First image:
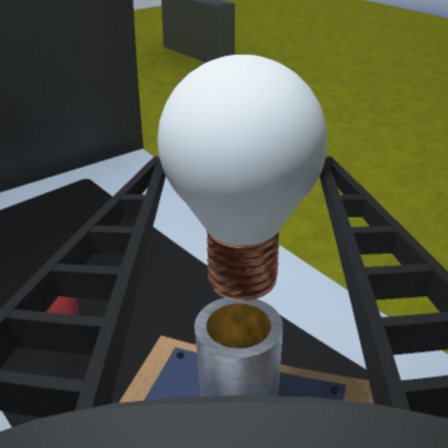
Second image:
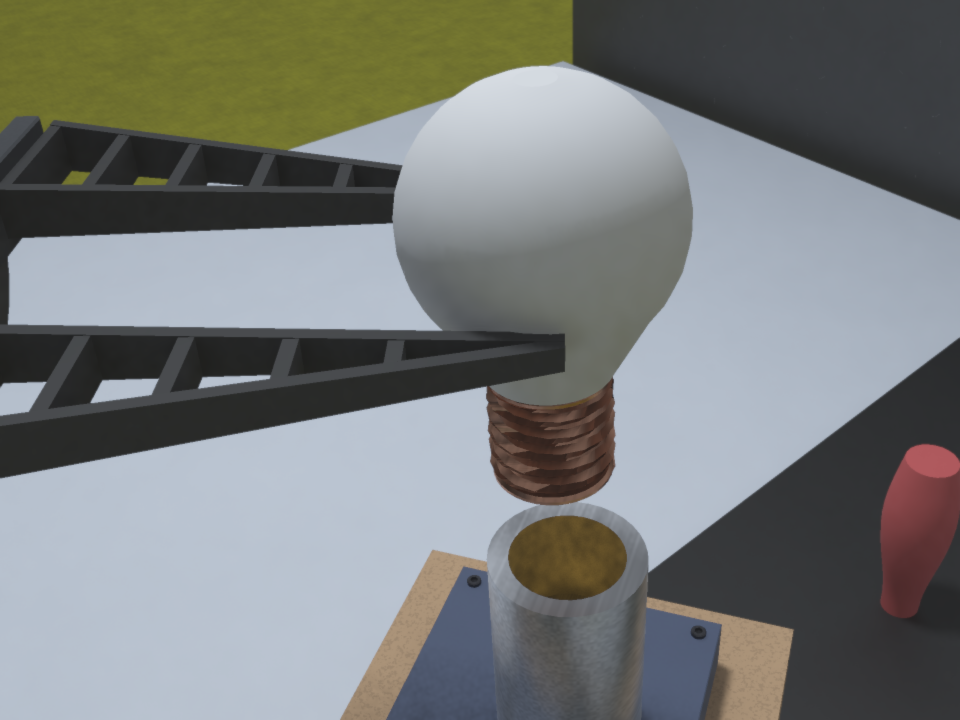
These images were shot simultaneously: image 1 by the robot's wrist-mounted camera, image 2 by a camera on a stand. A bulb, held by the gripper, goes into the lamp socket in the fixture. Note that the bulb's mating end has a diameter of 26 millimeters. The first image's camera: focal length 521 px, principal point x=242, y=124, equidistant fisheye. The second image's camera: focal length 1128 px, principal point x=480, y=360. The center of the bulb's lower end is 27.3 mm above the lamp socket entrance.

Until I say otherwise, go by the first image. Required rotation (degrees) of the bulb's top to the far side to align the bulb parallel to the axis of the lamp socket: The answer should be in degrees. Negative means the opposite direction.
+1
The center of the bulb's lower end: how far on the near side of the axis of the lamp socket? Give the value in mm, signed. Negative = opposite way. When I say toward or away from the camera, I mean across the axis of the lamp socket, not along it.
+2.8
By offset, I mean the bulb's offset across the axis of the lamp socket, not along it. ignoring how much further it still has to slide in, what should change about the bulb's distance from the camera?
make it farther
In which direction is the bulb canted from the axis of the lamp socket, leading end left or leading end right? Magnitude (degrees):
0°
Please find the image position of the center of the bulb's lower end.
x=242, y=279
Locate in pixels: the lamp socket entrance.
x=238, y=325
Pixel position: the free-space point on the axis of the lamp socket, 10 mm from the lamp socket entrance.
x=238, y=307
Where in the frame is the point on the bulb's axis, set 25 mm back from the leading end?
x=242, y=225
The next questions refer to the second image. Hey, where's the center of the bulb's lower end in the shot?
x=553, y=467
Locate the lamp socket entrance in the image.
x=567, y=556
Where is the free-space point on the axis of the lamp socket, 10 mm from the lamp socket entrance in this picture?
x=566, y=522
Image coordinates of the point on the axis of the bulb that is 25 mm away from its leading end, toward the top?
x=548, y=369
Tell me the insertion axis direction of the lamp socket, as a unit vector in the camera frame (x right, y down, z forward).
[0.05, 0.82, 0.57]
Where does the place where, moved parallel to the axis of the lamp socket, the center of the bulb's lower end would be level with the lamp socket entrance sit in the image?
x=554, y=561
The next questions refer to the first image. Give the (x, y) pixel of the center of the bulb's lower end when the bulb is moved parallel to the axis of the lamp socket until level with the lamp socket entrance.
x=242, y=329
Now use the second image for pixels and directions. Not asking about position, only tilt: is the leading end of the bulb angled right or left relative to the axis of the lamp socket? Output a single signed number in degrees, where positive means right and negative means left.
+1
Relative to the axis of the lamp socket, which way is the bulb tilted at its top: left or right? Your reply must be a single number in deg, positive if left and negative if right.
+1
